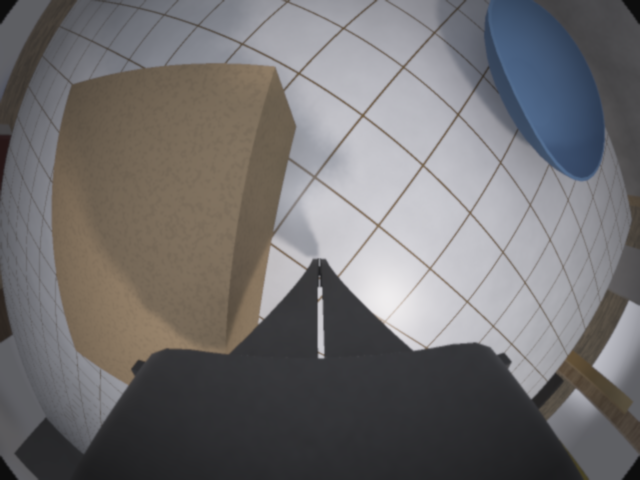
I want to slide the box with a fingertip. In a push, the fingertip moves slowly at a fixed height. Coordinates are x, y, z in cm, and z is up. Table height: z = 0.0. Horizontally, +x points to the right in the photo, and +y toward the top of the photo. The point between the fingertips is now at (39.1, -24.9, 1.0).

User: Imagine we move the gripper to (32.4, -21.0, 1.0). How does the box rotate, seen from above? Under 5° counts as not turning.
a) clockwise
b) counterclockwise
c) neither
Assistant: b
